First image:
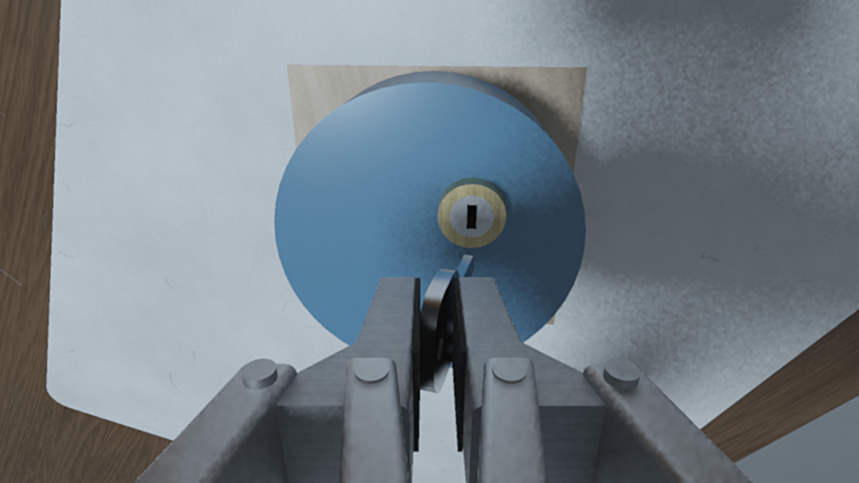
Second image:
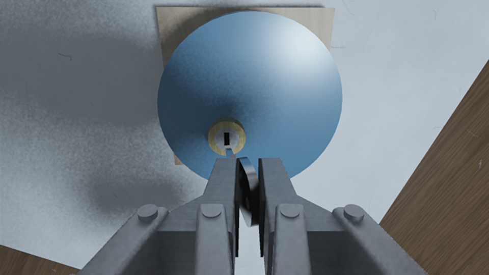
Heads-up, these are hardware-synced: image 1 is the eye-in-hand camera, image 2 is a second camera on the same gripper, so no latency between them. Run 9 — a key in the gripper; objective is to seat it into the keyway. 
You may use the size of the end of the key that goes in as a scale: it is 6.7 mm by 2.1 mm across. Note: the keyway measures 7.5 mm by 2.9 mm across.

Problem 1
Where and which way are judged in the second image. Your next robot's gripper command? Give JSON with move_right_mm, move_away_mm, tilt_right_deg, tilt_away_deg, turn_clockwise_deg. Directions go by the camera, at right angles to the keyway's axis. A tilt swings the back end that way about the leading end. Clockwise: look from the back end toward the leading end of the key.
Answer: {"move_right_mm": -0.4, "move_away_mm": 4.3, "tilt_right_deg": -12, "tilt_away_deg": -1, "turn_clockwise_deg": 0}
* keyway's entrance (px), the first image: (471, 216)
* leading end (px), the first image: (470, 262)
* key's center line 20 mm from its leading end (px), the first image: (452, 301)
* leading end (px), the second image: (227, 150)
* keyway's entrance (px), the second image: (226, 138)
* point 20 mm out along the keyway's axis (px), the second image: (227, 158)
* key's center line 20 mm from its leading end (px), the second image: (239, 174)
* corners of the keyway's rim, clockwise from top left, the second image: (223, 132), (229, 132), (229, 145), (224, 145)
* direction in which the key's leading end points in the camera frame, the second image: [-0.27, -0.42, 0.87]
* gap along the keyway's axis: 20.4 mm
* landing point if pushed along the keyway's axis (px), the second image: (227, 131)
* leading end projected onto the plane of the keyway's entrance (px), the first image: (469, 230)
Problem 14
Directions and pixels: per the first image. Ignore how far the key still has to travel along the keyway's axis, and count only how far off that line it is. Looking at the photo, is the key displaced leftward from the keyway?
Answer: Yes
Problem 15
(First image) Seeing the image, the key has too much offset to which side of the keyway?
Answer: The left
